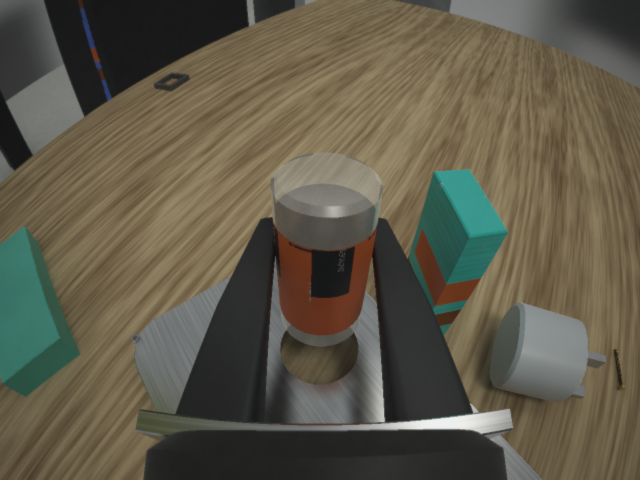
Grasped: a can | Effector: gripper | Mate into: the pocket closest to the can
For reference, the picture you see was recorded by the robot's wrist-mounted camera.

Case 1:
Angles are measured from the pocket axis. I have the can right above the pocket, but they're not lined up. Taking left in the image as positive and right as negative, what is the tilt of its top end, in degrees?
-2°

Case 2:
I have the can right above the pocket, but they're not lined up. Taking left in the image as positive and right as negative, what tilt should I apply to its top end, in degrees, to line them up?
2°

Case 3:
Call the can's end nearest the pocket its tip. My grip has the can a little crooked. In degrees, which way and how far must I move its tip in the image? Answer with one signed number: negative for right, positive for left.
-2°

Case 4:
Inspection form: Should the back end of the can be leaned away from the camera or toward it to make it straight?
The back end should be leaned 8° toward the camera.

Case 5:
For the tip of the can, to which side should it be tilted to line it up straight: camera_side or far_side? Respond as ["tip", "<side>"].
["tip", "far_side"]

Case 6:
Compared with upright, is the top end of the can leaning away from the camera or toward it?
away

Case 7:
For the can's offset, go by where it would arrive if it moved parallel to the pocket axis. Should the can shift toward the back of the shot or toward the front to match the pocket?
Toward the front

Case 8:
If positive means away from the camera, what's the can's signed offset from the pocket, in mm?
+8.3 mm
